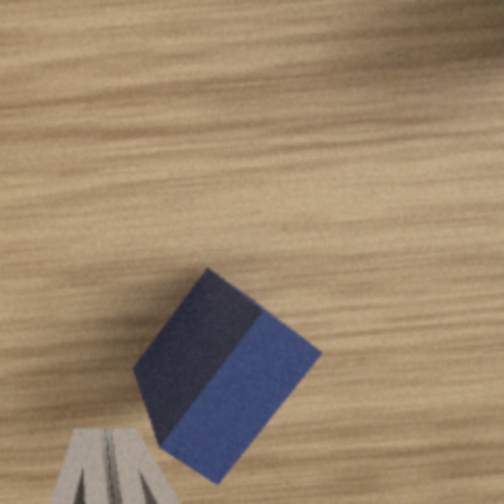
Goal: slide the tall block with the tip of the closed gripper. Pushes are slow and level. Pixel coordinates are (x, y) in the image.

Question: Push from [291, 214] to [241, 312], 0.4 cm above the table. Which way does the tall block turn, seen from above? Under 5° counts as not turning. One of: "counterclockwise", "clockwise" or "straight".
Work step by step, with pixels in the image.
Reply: In the image, it goes mostly down.
The center of mass is at [211, 361]. Projected to the push's height, it's at [193, 335].
The push's line passes right of the center of mass.
Pushing down, right of the center of mass, turns it clockwise.
Answer: clockwise
